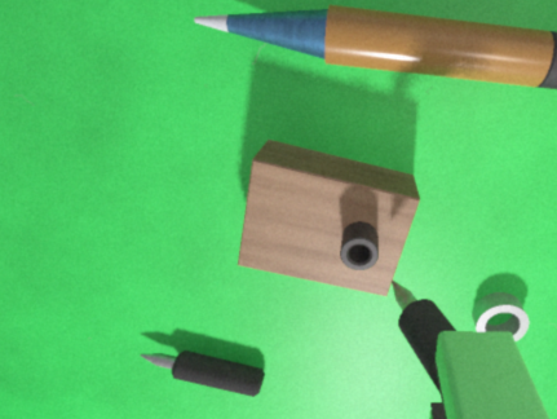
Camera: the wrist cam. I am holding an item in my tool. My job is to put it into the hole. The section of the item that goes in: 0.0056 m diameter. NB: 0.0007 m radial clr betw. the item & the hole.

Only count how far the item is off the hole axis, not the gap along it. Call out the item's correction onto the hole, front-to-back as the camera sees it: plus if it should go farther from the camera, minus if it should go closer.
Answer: -9.1 mm

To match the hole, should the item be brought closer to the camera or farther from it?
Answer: Closer

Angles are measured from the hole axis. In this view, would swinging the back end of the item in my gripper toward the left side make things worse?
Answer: No

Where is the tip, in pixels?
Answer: (392, 281)

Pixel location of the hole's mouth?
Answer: (359, 254)

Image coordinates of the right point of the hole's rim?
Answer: (370, 254)

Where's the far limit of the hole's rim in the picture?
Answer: (359, 264)

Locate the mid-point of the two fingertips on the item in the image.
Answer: (466, 383)

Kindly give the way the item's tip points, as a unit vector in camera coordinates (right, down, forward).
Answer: [-0.36, -0.41, 0.84]

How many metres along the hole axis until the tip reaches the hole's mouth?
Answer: 0.0019 m

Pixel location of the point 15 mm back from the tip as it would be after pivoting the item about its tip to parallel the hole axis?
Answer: (395, 312)

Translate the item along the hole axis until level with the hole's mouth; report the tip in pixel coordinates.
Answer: (392, 277)
